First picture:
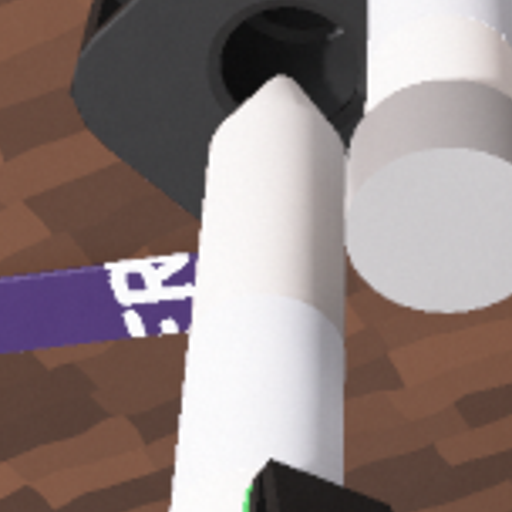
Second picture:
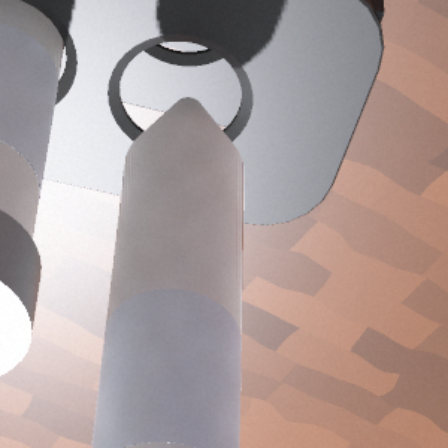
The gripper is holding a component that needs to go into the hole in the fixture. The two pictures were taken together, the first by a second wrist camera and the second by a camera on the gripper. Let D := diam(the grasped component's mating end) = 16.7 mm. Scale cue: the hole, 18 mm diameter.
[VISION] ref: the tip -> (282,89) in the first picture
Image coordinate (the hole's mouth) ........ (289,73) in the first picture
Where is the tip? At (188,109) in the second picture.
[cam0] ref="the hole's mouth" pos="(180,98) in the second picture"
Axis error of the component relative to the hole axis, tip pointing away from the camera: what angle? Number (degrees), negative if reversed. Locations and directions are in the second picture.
1.2
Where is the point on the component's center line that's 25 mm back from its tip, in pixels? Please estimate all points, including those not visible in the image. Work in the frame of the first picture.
(275,213)
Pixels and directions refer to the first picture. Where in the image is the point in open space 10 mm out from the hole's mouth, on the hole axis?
(285,119)
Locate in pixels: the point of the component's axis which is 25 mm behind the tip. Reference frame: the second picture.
(181,217)
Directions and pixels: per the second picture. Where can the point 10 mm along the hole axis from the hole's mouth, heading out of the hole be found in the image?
(177,140)
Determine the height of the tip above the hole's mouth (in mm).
2.3 mm
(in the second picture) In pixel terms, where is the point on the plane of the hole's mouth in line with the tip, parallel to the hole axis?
(189,100)
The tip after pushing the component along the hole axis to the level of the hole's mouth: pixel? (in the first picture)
(283,79)
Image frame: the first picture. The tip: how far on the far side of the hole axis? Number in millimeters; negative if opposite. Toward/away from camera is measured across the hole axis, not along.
1.0
